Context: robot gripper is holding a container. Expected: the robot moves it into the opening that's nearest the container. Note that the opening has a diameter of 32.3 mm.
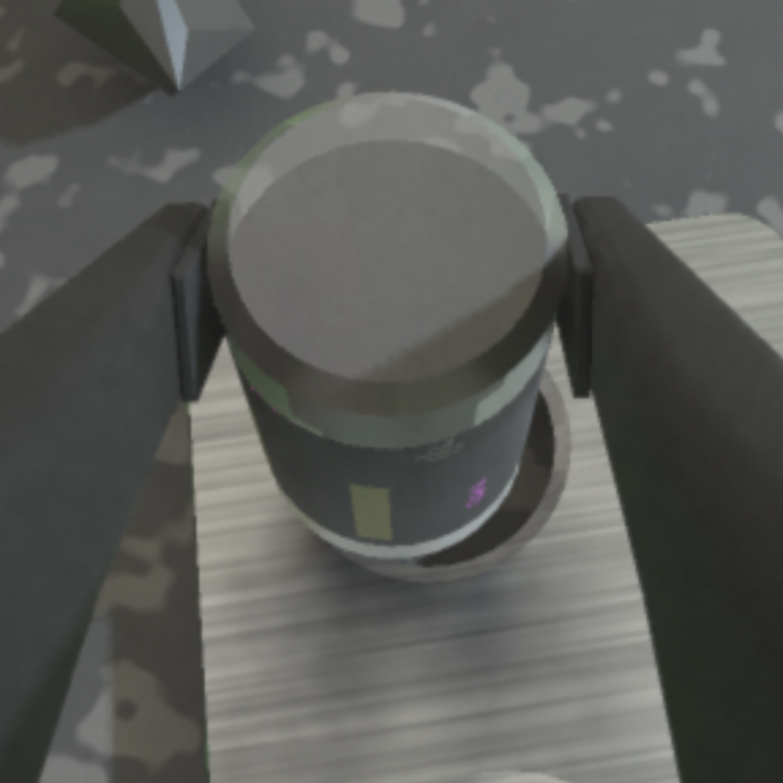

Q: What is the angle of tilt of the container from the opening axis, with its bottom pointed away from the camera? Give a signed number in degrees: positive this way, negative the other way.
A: 3
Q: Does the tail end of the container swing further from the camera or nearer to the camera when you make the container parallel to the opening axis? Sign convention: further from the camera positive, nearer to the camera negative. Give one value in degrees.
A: 3
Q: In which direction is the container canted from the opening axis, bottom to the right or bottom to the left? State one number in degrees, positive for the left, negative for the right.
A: 1
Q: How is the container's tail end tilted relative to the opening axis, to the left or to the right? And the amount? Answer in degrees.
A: right, 1°
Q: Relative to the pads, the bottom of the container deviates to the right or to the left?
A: left
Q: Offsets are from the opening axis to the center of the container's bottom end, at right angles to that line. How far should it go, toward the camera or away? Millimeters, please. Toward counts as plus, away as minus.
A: -3.6 mm
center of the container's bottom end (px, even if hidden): (394, 431)
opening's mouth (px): (428, 436)
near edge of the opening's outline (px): (436, 564)
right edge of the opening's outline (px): (554, 429)
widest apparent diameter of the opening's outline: 253 px
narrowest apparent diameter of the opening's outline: 241 px
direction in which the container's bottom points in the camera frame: [0.00, 0.51, 0.86]
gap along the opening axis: 11.6 mm
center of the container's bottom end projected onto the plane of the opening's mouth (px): (397, 466)
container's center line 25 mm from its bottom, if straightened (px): (386, 340)
